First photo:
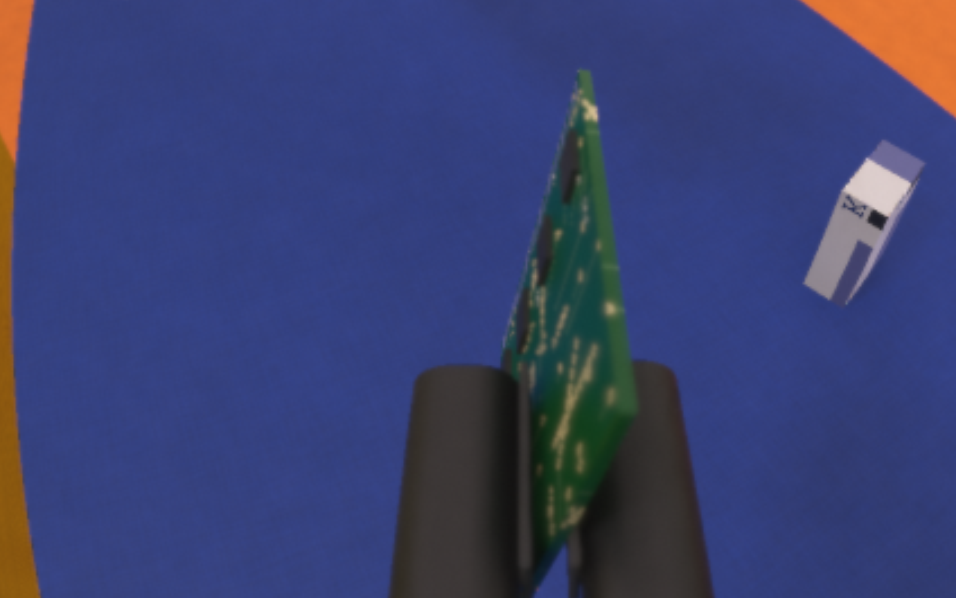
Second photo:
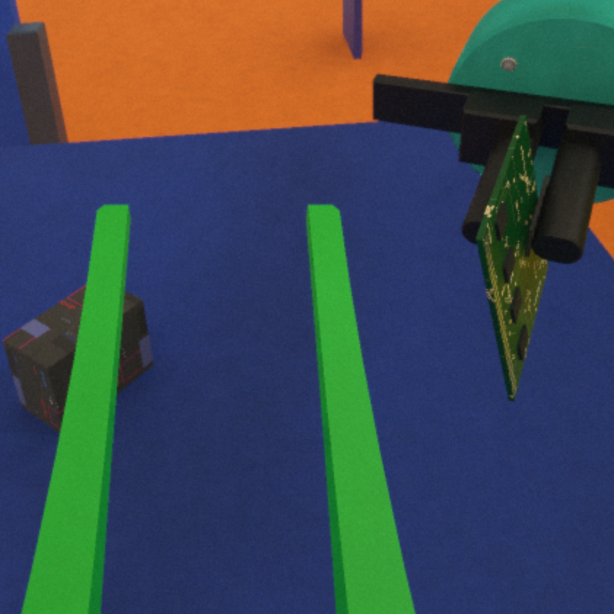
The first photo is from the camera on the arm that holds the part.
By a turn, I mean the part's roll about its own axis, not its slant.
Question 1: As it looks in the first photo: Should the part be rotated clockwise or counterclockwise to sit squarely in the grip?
Counterclockwise
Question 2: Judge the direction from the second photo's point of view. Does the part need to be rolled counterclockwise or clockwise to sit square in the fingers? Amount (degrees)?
13 degrees clockwise
